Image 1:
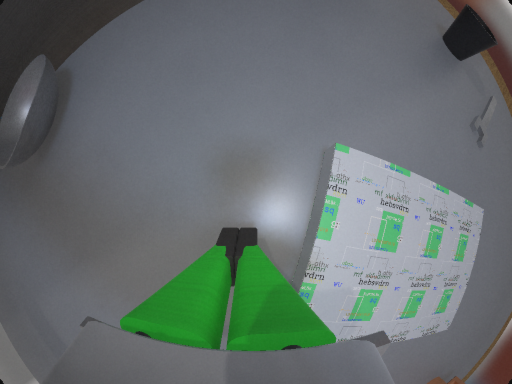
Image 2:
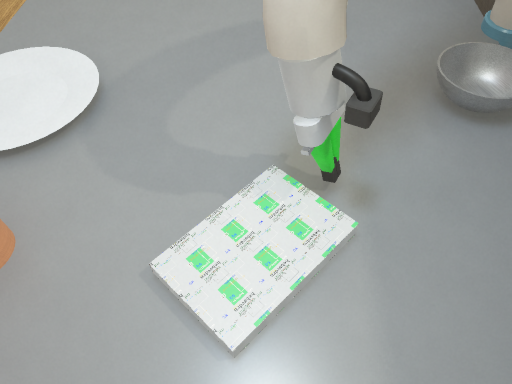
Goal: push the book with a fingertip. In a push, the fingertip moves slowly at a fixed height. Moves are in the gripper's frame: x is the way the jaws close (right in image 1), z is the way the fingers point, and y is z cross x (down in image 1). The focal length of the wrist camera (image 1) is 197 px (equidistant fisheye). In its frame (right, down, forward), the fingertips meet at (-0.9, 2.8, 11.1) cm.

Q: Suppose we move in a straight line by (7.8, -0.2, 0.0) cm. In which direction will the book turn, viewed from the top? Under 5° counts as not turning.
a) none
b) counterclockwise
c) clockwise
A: c

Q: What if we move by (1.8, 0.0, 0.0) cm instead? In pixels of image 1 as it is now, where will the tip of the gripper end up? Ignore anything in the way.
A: (270, 240)
